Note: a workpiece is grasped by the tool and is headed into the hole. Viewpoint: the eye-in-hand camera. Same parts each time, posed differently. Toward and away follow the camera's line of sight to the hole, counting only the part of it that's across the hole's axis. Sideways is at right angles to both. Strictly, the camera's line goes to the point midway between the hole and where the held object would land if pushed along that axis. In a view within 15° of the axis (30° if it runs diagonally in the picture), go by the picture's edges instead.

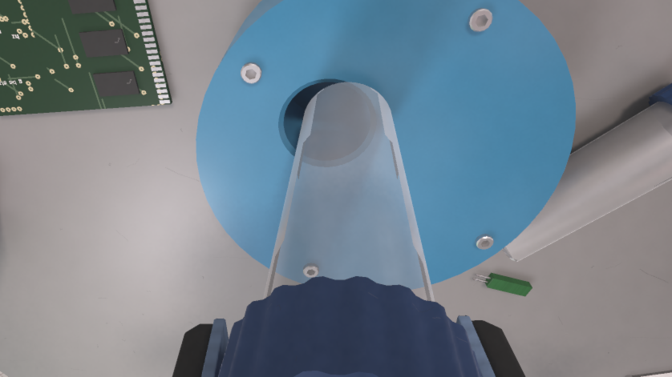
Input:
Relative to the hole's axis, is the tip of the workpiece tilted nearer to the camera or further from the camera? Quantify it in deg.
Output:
2 degrees further
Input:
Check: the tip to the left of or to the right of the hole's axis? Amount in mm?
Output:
5.4 mm right
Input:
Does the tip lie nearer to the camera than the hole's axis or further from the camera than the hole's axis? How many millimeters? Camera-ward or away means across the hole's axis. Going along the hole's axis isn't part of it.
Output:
1.6 mm nearer
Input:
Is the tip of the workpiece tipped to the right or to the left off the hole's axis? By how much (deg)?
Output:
5 degrees right
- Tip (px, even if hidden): (347, 122)
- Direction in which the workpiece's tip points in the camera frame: [0.11, -0.49, 0.87]

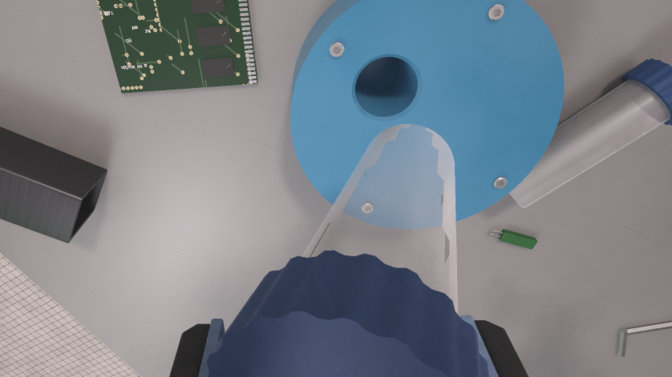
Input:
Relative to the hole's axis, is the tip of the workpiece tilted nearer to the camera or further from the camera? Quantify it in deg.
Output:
16 degrees further
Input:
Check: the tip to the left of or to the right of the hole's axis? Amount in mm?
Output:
5.5 mm left
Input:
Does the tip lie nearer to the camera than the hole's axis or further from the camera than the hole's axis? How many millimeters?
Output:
0.6 mm further
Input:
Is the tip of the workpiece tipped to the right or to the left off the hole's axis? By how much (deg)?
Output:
12 degrees right
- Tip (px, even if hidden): (408, 165)
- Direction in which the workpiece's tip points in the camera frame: [0.33, -0.31, 0.89]
